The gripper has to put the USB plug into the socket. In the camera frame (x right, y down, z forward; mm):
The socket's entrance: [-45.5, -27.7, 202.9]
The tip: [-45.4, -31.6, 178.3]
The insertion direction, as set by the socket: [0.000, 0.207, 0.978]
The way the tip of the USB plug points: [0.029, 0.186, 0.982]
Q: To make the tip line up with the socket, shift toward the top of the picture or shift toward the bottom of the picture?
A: Up
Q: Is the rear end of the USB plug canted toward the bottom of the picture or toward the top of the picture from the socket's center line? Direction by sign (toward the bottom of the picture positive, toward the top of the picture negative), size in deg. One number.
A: 1
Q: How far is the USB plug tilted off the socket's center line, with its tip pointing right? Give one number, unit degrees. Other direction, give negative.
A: 2
